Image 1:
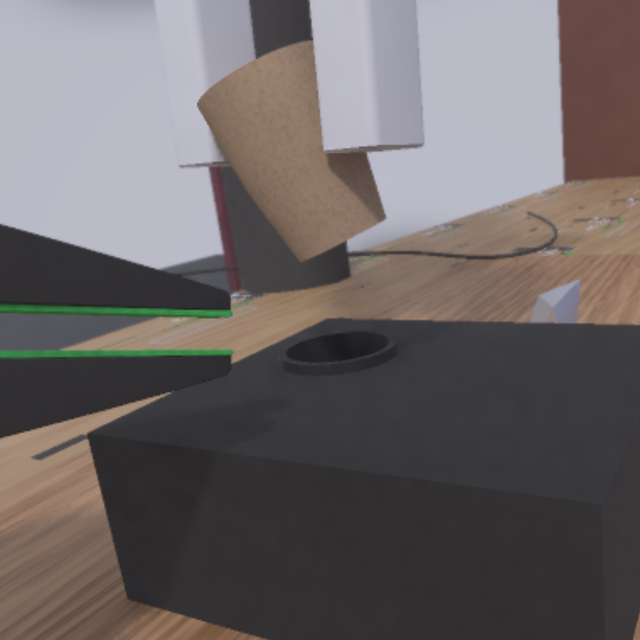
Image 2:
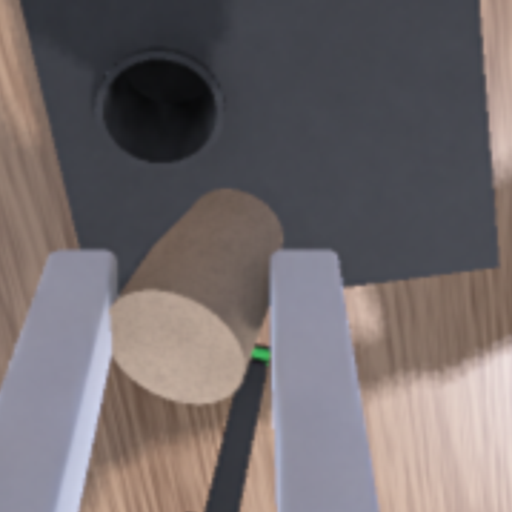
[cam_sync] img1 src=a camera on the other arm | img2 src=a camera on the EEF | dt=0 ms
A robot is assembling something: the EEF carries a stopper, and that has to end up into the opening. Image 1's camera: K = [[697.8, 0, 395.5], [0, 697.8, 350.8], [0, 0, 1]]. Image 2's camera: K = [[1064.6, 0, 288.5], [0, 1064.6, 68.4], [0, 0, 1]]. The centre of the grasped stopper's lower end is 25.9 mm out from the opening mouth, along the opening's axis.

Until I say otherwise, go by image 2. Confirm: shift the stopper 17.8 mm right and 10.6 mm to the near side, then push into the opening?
Not yet. That move goes the wrong way. Swing the stopper's back end 17° right and 12° to the near side, pivoting on its leading end. Move the stopper 17.8 mm left and 10.6 mm to the near side. Then push it straight in.
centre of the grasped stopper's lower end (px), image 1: (343, 240)
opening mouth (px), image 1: (338, 346)
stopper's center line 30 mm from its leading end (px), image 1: (266, 88)
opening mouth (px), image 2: (160, 112)
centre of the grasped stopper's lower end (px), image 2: (237, 228)
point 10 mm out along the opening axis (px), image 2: (155, 132)
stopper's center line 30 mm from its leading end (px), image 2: (178, 339)
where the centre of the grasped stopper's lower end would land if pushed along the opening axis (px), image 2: (239, 166)
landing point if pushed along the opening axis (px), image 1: (359, 370)
